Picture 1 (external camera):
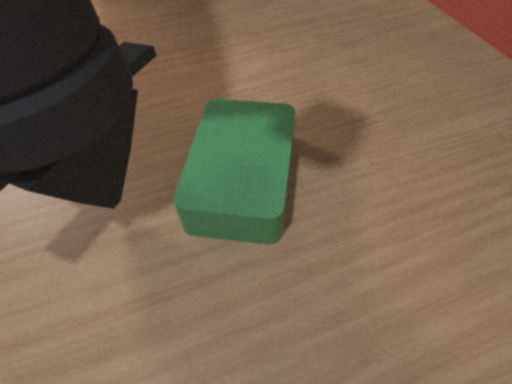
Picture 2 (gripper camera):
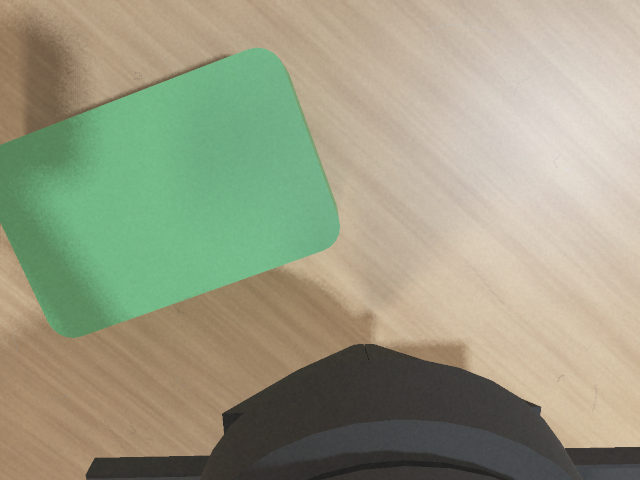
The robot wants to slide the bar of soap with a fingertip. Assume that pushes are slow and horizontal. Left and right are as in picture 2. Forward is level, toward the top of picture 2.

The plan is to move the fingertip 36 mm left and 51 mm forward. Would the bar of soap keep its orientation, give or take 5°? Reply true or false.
false
